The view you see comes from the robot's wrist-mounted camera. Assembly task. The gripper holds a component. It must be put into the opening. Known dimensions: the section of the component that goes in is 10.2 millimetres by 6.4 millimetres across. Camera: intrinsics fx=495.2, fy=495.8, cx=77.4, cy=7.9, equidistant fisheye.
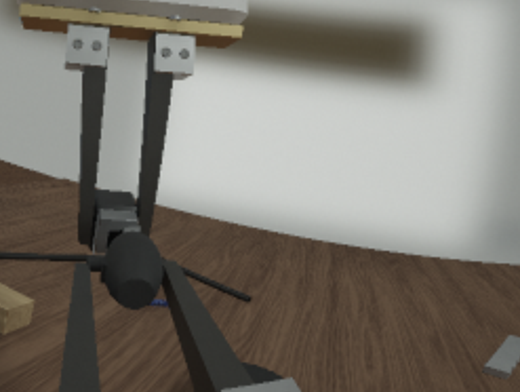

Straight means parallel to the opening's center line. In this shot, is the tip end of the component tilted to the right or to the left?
It's tilted to the right.

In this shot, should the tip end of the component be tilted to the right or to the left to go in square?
It should be tilted to the left.

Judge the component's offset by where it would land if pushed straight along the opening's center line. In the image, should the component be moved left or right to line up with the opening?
Left

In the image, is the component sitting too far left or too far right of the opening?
Right
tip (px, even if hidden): (130, 236)
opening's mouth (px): (116, 241)
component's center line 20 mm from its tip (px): (132, 259)
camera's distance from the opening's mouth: 20.3 cm
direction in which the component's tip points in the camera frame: [0.06, 0.02, 1.00]
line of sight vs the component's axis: 25 degrees
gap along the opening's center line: 0.4 mm
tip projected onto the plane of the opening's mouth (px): (130, 236)
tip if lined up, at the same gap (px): (116, 241)
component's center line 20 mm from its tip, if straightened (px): (136, 259)
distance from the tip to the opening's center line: 5.9 mm
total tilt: 4 degrees
